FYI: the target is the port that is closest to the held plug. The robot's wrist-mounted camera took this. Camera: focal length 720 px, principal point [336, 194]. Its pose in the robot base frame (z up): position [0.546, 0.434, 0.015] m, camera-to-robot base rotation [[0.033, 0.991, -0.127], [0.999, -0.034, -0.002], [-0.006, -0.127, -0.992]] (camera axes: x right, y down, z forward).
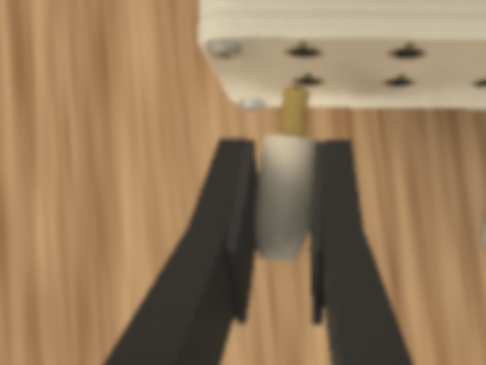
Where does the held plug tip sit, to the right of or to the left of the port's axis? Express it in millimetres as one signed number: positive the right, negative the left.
-1.3

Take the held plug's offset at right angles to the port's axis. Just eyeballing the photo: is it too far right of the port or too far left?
It's too far left.

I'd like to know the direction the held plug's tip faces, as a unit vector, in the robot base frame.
[-0.99, 0.13, 0.02]

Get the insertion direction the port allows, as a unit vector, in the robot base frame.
[-1.00, 0.05, 0.00]

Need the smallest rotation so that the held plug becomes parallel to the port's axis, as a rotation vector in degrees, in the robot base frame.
[0, -1, 5]

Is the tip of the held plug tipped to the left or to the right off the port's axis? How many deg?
Right, 5°

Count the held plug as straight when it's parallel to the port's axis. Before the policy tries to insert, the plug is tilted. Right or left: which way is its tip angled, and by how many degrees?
Right, 5 degrees
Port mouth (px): [304, 52]
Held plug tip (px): [297, 88]
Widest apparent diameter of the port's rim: 30 px
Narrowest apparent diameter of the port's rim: 10 px
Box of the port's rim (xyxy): [289, 47, 318, 57]
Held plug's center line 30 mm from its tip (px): [280, 235]
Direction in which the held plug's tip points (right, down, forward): [0.10, -0.99, 0.10]
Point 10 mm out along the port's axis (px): [303, 100]
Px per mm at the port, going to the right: 4.9
